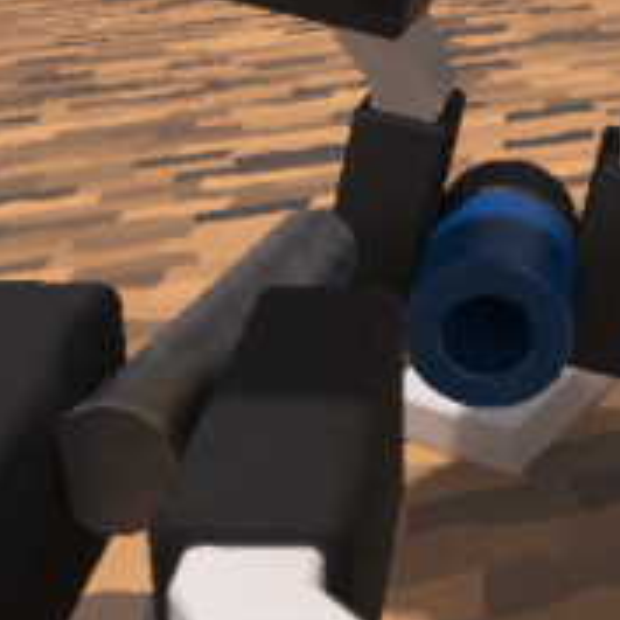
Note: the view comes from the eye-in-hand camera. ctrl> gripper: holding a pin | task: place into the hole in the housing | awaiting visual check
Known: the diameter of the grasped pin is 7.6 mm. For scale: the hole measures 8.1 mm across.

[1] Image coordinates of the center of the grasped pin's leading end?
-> x=313, y=251
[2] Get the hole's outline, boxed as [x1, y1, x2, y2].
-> [441, 297, 533, 378]
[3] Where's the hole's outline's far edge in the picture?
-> x=473, y=375
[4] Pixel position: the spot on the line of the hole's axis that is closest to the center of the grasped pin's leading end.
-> x=485, y=346
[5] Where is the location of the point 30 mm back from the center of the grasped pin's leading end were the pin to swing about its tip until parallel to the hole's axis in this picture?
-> x=182, y=499
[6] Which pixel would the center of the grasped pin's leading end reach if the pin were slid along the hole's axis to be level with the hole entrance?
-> x=317, y=244
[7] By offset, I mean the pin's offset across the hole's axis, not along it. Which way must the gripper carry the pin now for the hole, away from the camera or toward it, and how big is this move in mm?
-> Away from the camera, 3.9 mm.
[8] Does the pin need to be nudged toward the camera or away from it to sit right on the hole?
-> Away from it
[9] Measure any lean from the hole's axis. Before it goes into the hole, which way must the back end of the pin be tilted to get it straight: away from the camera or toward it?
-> The back end must be tilted 6° away from the camera.
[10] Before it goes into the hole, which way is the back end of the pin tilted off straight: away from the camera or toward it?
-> The back end is tilted 6° toward the camera.
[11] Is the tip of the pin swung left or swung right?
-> It's swung right.
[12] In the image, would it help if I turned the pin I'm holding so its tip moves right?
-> No
